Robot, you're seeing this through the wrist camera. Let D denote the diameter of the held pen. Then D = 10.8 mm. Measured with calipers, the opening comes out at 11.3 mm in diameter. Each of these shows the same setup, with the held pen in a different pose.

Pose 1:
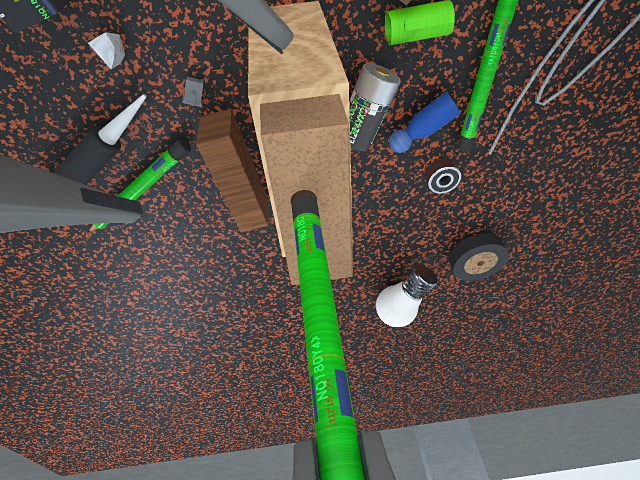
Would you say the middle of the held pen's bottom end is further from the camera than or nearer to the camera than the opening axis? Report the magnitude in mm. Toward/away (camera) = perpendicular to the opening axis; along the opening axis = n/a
0.0 mm
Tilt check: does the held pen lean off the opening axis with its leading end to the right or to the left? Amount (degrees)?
0°
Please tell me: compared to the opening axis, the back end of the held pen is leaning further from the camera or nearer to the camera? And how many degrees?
0°
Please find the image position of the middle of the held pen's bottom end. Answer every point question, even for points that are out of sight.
(304, 203)
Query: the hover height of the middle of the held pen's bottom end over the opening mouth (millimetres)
1.7

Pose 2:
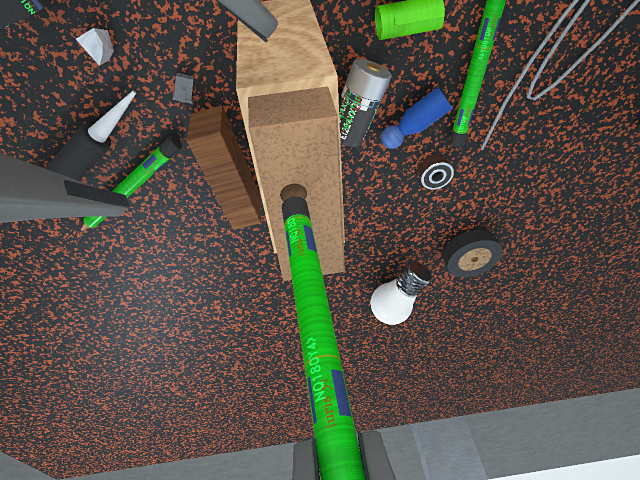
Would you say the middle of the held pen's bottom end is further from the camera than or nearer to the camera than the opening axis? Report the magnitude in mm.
3.0 mm further
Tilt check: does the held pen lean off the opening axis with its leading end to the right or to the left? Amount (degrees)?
2° left
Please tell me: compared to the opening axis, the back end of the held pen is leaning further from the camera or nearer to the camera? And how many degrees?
0°
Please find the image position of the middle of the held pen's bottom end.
(294, 205)
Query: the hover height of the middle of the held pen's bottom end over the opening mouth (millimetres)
3.3

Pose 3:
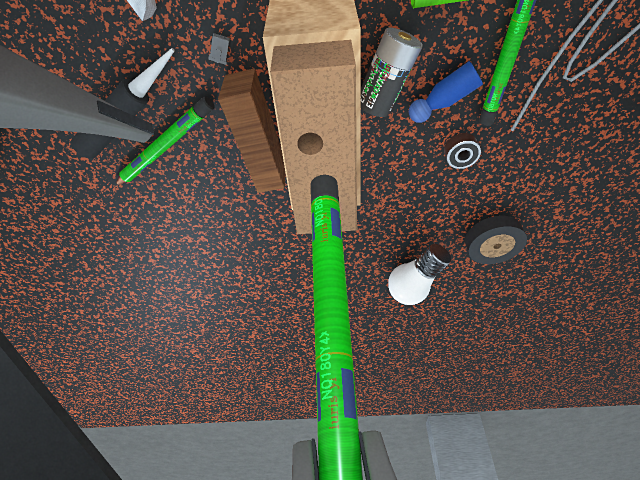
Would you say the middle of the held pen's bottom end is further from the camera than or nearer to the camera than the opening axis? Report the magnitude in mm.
2.2 mm further
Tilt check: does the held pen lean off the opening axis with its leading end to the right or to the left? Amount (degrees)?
1° left
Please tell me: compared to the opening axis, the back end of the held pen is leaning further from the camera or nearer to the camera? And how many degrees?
5° further
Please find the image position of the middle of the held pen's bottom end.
(323, 183)
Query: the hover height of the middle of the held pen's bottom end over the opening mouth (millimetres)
24.4

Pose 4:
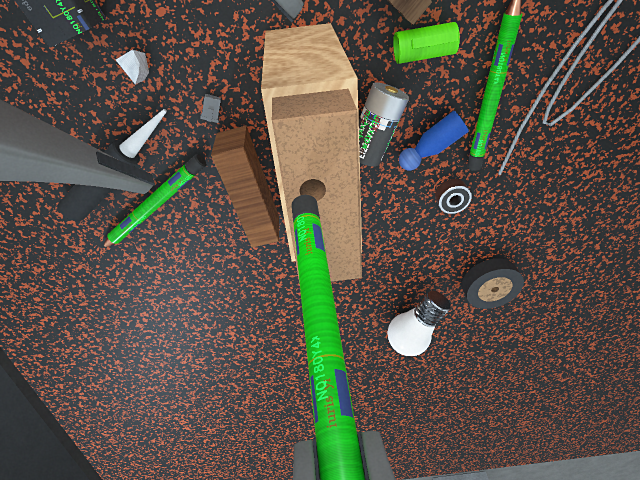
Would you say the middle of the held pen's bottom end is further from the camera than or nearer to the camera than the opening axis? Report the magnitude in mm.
1.8 mm further
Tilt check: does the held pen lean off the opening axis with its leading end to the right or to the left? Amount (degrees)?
1° left
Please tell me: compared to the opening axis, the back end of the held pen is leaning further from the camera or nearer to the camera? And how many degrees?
7° further
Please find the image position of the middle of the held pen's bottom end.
(304, 203)
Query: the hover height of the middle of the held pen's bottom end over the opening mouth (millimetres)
6.1

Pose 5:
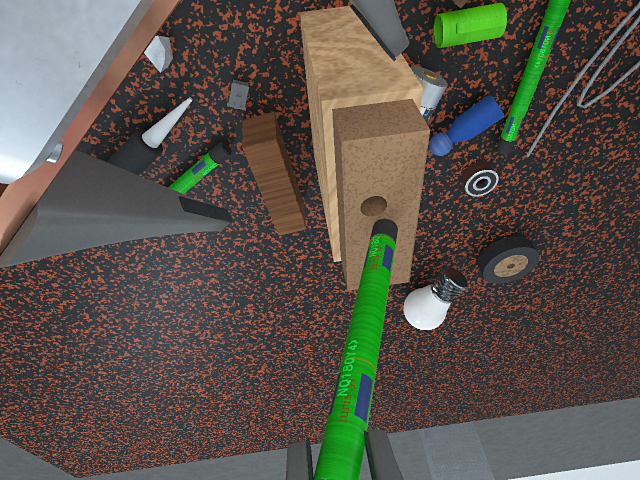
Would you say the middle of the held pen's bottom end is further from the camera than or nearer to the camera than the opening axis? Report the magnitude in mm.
12.5 mm further
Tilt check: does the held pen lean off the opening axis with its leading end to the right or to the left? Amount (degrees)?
17° right
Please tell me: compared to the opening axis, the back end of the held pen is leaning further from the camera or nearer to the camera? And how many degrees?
14° nearer
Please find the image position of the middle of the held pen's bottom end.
(385, 227)
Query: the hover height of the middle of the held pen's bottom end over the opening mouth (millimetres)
1.8

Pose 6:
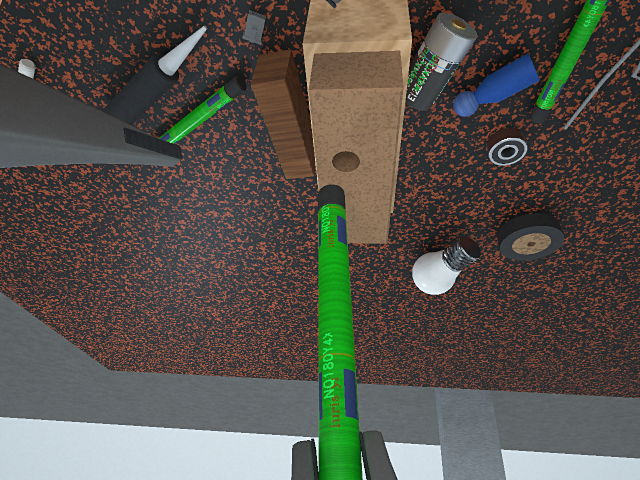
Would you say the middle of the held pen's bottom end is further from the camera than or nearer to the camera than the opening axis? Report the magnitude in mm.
8.1 mm further
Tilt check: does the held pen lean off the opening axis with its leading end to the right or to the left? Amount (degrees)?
4° left
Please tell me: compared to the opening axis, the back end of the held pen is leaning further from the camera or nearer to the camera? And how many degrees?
5° nearer
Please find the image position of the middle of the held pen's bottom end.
(331, 192)
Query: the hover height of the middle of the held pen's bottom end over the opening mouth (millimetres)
10.0

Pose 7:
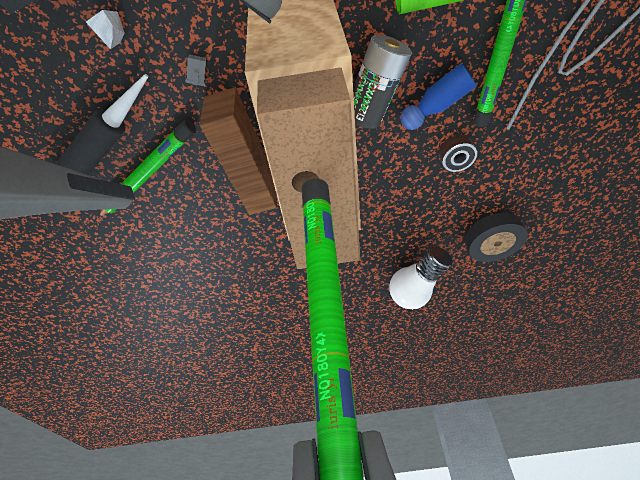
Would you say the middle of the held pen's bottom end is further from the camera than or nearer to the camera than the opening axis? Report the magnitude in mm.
1.5 mm further
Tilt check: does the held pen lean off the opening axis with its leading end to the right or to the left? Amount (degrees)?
2° right
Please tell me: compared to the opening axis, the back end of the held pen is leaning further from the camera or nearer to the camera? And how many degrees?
3° further
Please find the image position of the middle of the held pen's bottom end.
(314, 186)
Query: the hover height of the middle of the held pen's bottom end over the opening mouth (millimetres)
1.7

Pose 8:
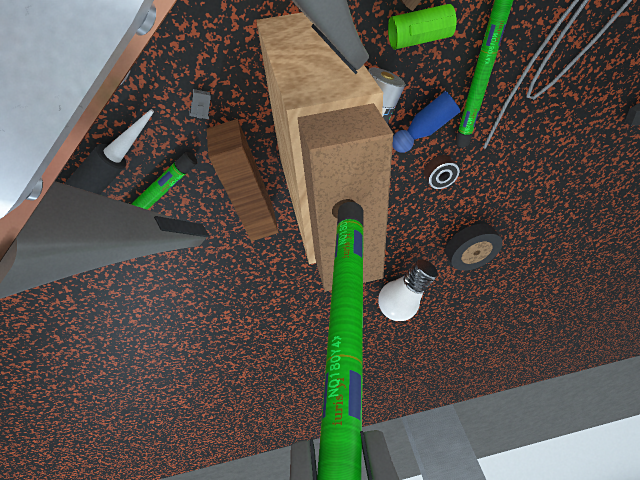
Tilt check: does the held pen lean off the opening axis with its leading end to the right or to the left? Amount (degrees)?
15° right
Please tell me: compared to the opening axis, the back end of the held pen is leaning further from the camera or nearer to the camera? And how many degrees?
9° nearer
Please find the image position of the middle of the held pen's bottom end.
(350, 210)
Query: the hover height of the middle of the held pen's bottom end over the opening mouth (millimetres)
1.9
